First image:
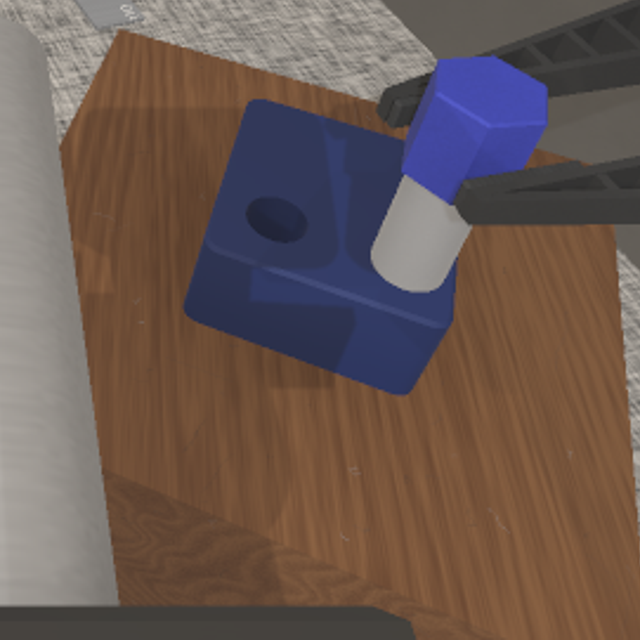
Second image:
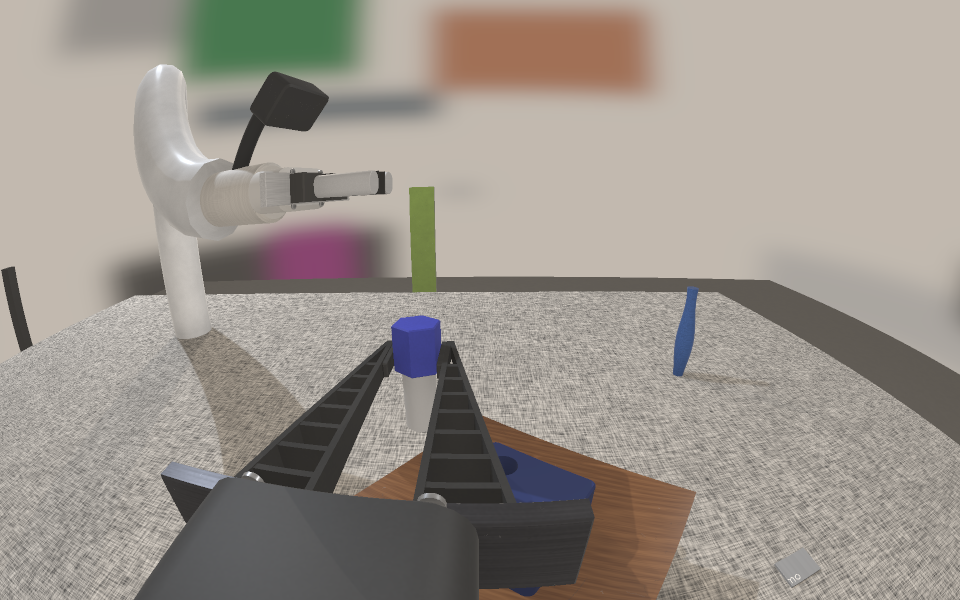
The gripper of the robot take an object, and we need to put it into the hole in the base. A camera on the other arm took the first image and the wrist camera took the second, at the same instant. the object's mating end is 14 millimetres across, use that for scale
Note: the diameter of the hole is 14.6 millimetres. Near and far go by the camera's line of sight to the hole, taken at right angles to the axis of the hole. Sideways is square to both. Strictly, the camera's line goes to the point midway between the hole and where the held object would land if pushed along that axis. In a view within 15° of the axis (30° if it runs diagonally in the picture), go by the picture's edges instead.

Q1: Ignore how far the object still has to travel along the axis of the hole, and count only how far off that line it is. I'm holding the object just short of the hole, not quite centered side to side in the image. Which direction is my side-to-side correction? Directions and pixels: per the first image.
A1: Leftward.

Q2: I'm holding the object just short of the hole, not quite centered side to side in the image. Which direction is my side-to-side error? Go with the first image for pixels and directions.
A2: Rightward.

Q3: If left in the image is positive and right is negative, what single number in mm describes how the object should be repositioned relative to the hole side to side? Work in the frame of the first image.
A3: +27.5 mm

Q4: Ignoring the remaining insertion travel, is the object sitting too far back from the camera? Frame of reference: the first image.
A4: No.
